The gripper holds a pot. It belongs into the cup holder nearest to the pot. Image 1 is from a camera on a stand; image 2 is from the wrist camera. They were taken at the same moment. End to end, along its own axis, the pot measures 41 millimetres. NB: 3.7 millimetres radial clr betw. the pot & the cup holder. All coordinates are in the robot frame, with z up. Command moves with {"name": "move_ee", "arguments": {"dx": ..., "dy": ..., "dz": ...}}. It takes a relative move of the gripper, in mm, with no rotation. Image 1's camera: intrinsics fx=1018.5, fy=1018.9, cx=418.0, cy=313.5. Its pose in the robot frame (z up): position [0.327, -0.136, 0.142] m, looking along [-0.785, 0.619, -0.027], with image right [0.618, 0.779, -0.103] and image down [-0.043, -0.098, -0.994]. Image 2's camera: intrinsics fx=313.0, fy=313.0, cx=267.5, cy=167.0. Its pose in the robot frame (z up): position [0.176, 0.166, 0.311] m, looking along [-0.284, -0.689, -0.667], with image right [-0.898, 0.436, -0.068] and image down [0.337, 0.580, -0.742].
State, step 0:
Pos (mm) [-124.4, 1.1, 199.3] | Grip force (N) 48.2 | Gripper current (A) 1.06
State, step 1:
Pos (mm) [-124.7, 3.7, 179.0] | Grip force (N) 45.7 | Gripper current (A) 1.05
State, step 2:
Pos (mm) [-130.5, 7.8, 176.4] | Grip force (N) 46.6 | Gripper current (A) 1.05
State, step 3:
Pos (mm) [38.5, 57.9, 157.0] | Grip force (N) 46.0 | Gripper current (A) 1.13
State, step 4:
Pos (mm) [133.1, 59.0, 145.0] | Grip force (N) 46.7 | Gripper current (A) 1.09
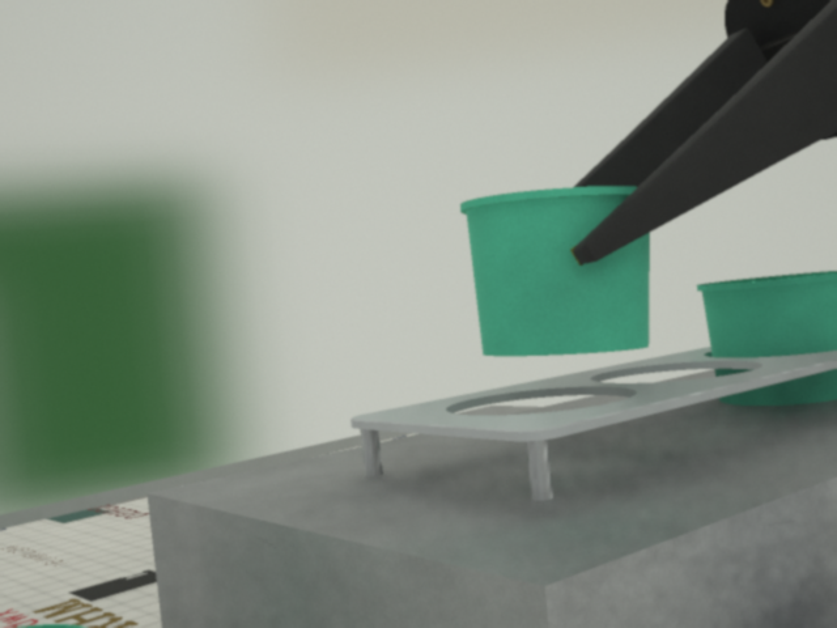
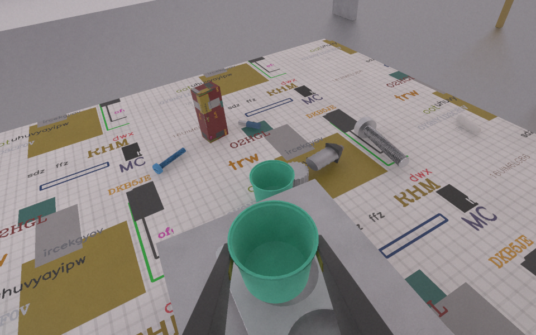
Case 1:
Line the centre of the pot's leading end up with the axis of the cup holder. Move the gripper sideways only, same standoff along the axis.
{"name": "move_ee", "arguments": {"dx": -6.6, "dy": -4.6, "dz": 0.0}}
